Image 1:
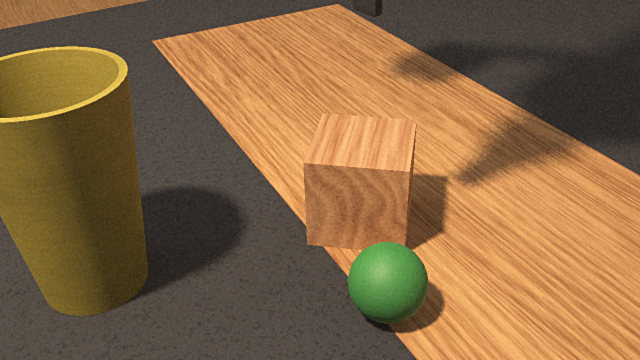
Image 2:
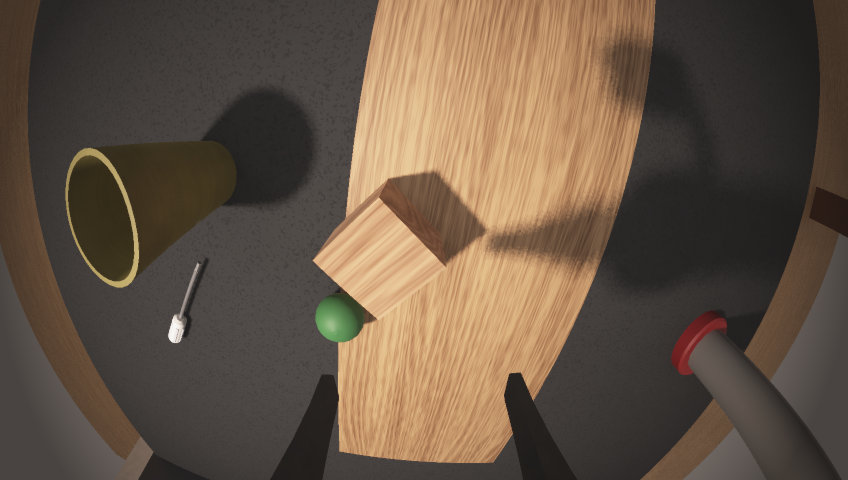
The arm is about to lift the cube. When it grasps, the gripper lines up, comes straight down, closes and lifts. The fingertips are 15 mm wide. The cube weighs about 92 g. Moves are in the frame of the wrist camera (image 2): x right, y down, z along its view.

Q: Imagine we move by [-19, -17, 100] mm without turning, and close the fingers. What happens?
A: It slips out as the fingers close.

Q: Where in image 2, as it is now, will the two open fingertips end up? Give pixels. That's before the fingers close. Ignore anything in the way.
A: [347, 295] and [442, 295]

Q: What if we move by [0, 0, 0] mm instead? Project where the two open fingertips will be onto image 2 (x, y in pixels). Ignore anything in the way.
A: [336, 385] and [506, 384]

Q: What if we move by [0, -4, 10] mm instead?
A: [341, 366] and [501, 364]
